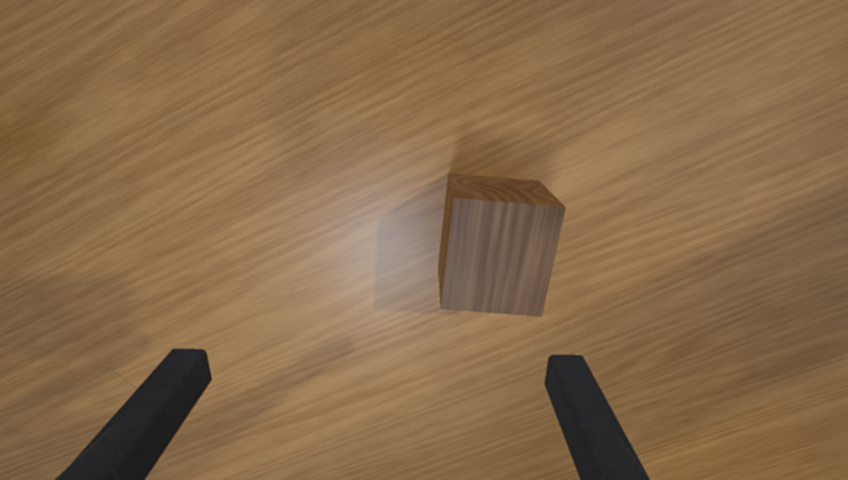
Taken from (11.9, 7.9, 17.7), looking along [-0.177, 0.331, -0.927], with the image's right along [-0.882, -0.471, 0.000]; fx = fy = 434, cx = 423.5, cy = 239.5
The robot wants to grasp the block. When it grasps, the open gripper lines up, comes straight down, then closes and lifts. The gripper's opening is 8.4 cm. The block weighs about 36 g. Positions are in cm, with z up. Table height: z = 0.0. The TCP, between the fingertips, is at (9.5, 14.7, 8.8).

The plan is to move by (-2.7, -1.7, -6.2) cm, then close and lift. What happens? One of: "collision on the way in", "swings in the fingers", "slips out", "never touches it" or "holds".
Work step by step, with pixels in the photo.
Open fingertips: (365, 255) and (586, 259)
Their height above the table: 2.7 cm
Way in: clear.
The fingers overlap it by 1.0 cm from their tips.
Width at the pads: 3.8 cm
Once gripped, the pads press on it head-on.
Weight: about 36 g
Center of mass: (492, 241), 0.3 cm horizontally from the middle of where it's gripped
The pads can hold that.
Answer: holds

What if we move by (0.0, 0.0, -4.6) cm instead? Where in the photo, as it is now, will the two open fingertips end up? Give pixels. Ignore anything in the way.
(270, 279) and (511, 283)

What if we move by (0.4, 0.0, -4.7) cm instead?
(259, 273) and (500, 278)

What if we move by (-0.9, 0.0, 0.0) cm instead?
(245, 378) and (575, 383)

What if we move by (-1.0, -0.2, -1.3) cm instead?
(268, 342) and (567, 347)

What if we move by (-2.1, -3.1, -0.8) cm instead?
(343, 285) and (675, 290)

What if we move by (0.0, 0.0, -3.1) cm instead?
(255, 302) and (520, 306)

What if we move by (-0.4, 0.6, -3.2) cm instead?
(260, 319) and (518, 323)

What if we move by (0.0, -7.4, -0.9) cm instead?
(337, 85) and (730, 93)
